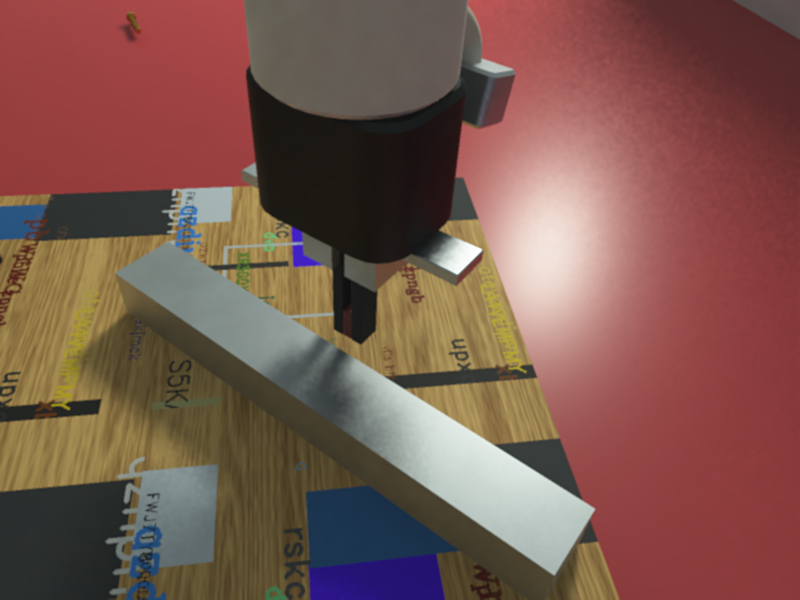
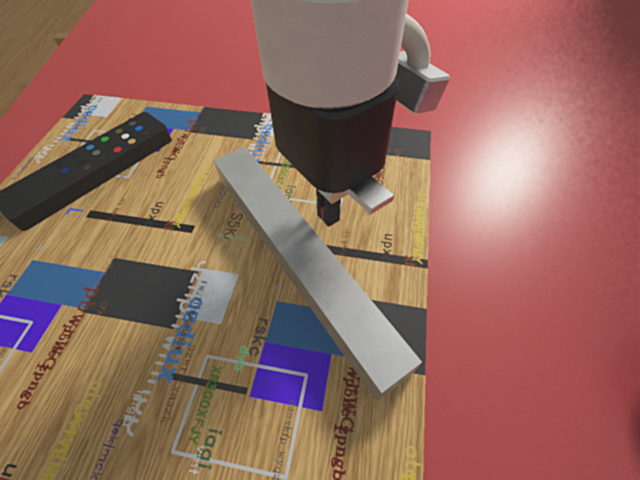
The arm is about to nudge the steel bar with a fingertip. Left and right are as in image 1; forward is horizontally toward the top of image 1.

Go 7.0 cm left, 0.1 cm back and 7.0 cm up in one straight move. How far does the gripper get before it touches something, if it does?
All the way
